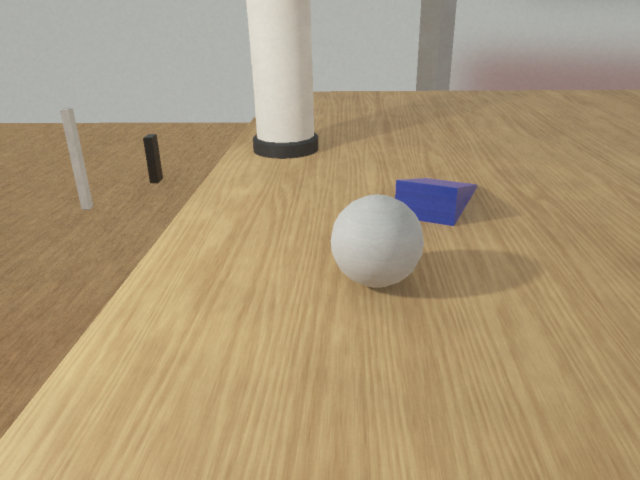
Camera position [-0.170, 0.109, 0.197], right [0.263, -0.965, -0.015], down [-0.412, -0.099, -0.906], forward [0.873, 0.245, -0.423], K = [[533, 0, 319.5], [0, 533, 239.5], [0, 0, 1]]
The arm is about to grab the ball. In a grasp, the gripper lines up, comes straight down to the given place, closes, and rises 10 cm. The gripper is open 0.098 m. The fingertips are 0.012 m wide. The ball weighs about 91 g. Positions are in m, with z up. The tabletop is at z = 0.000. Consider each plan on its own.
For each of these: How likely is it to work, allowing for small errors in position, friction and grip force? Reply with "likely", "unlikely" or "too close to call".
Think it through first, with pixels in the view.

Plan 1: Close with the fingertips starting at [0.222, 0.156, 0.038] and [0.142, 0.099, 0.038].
Open fingertips: [396, 212] and [467, 266]
Their height above the table: 0.038 m
Way in: clear.
The fingers overlap it by 0.015 m from their tips.
They only catch its edge, so the first finger pushes it aside.
Answer: unlikely

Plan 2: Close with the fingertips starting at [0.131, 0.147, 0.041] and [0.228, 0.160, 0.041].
Open fingertips: [390, 262] and [391, 206]
Their height above the table: 0.041 m
Way in: clear.
The fingers overlap it by 0.025 m from their tips.
Width at the pads: 0.062 m
Once gripped, the pads press on it about 15° from head-on.
Weight: about 91 g
Center of mass: [376, 241], 0.010 m horizontally from the middle of where it's gripped
The pads can hold that.
Answer: likely
